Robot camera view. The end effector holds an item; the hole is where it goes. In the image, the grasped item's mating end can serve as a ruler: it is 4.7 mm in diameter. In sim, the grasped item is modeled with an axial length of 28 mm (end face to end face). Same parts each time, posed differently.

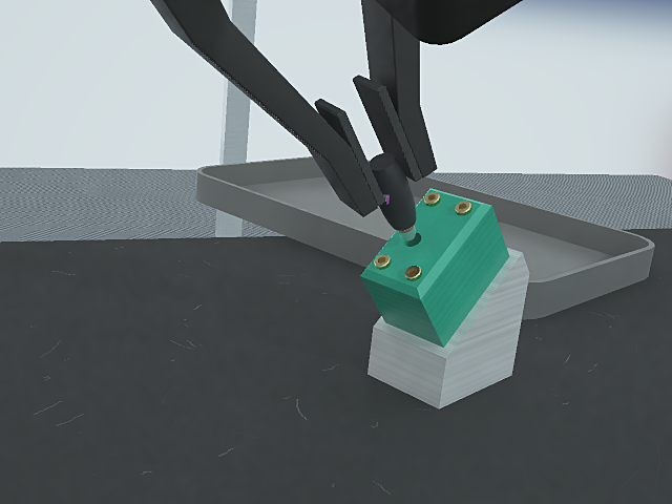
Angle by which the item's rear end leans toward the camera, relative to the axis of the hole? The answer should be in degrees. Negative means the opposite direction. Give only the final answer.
-3

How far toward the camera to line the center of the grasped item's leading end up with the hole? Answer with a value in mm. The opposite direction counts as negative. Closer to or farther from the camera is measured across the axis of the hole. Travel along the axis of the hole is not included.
-1.1
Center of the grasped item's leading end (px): [409, 236]
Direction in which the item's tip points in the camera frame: [0.32, 0.70, 0.64]

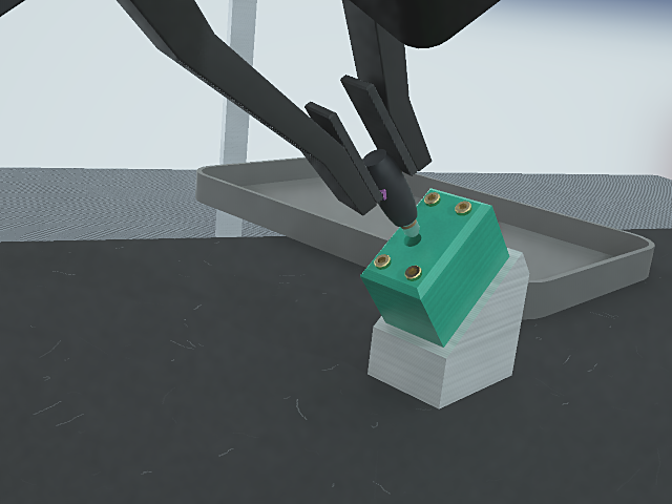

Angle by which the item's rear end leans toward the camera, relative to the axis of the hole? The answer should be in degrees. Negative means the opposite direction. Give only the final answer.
-8

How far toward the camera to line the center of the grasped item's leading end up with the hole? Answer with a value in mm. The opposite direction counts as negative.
-1.3
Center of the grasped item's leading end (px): [413, 233]
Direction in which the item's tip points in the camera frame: [0.43, 0.71, 0.56]

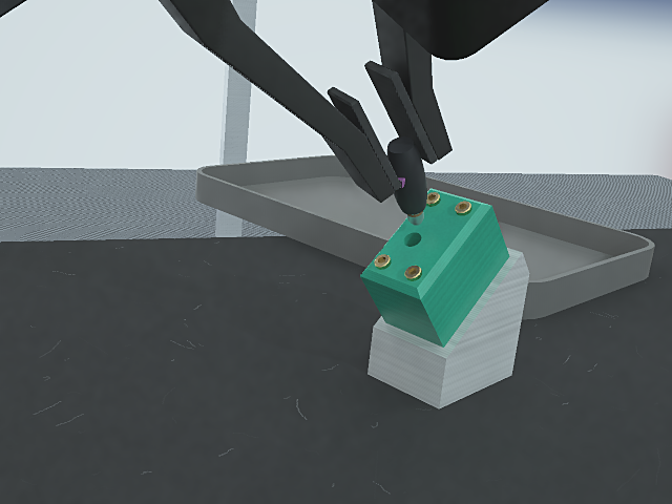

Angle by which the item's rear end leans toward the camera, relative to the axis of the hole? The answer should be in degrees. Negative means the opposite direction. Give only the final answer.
0

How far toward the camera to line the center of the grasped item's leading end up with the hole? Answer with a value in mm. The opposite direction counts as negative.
3.0
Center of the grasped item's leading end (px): [416, 221]
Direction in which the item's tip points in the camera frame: [0.22, 0.70, 0.68]

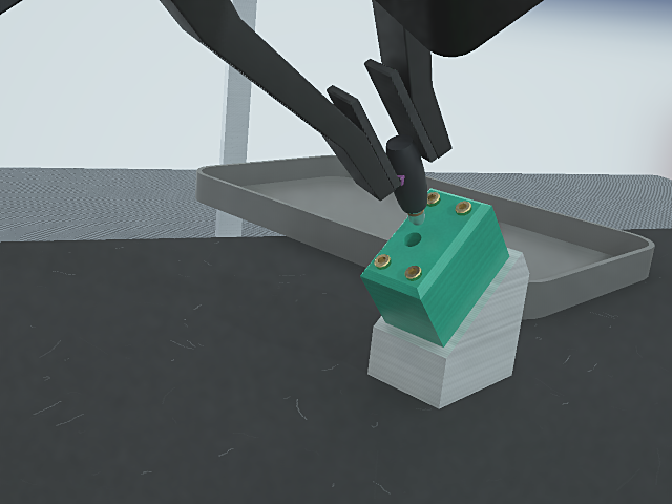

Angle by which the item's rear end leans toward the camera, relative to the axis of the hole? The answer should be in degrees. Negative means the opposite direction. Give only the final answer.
-3

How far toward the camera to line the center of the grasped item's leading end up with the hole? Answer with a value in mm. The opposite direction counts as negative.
2.4
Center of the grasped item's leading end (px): [418, 221]
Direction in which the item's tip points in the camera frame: [0.24, 0.73, 0.64]

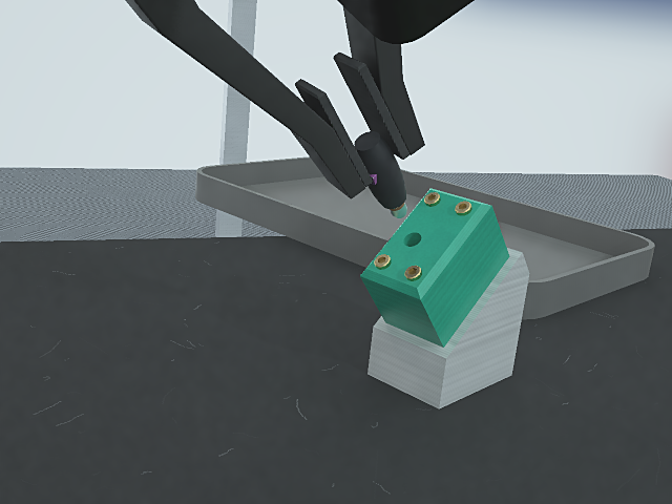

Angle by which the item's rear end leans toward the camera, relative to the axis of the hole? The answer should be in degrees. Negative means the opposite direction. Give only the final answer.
0

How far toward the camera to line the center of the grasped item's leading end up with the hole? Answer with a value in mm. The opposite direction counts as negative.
0.0
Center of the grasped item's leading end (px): [400, 214]
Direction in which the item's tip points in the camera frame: [0.36, 0.64, 0.68]
